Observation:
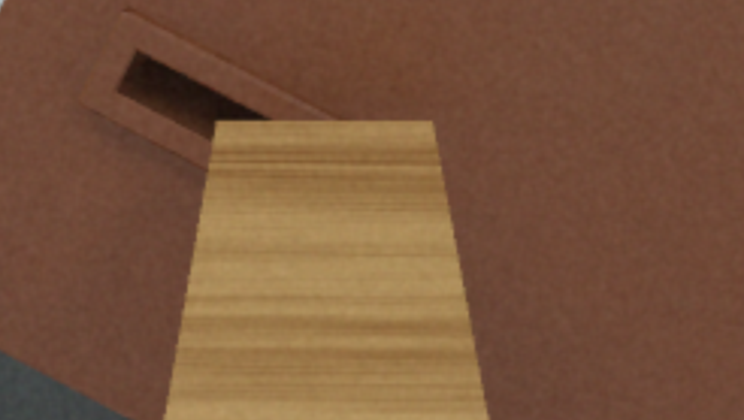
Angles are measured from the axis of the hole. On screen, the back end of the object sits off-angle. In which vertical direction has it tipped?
Down
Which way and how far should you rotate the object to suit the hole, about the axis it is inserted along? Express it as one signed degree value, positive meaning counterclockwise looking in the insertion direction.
-27°
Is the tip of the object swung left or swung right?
It's swung left.
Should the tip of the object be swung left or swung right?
It should be swung right.
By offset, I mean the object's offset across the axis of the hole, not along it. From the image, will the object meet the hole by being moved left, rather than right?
Yes
